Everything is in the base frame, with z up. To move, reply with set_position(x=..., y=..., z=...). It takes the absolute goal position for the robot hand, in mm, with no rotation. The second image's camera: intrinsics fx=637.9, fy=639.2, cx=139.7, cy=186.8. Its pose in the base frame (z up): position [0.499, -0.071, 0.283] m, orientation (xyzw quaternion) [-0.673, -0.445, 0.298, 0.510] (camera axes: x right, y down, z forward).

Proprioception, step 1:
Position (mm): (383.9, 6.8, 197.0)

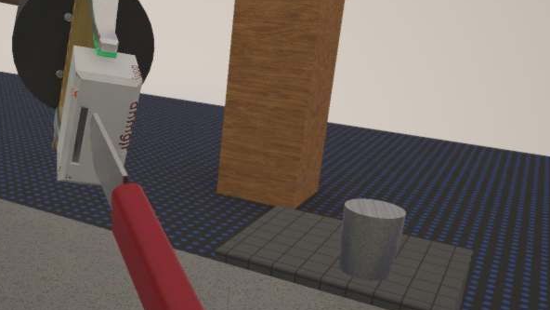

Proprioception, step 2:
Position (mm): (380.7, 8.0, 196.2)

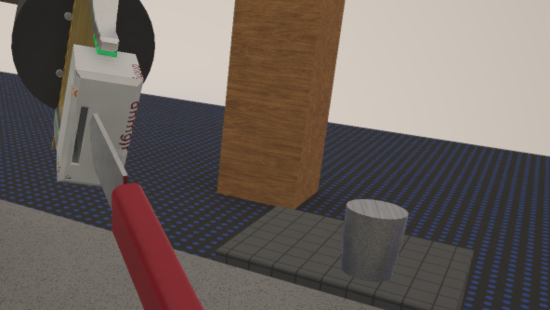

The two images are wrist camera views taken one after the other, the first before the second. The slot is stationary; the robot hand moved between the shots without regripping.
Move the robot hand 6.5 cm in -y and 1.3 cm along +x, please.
set_position(x=393.7, y=-57.0, z=196.2)
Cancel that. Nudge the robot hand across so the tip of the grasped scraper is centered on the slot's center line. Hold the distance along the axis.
set_position(x=377.8, y=5.0, z=188.6)
